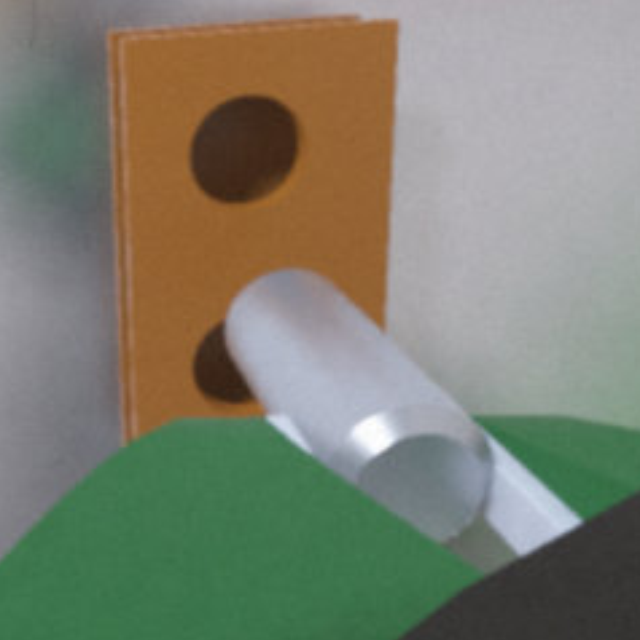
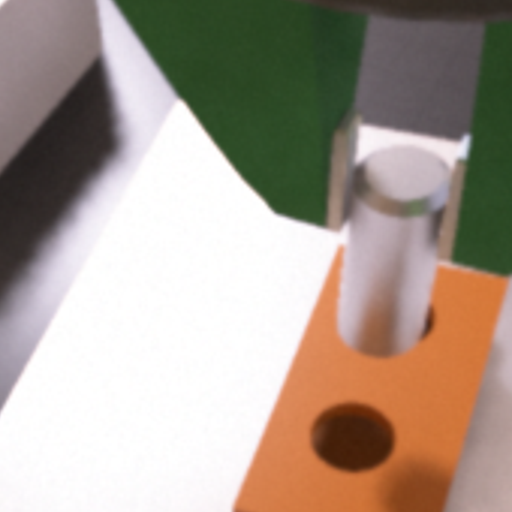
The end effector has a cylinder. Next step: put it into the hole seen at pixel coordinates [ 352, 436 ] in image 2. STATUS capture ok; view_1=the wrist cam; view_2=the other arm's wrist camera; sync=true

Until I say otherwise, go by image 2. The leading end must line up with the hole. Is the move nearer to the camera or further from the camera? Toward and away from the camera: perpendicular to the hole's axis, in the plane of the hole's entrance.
nearer
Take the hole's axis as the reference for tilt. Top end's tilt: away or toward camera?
toward
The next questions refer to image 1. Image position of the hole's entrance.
(247, 365)
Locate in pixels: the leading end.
(282, 321)
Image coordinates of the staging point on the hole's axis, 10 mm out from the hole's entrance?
(267, 395)
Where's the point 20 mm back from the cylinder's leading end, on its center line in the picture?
(342, 397)
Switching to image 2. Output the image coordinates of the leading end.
(379, 329)
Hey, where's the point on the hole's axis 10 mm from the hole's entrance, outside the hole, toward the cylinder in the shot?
(356, 404)
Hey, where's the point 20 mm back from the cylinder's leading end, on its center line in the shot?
(391, 253)
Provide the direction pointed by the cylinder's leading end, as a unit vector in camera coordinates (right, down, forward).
[0.09, 0.51, 0.85]
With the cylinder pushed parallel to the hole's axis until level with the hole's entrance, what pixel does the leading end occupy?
(371, 384)
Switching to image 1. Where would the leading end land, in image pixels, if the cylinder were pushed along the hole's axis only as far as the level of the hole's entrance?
(248, 281)
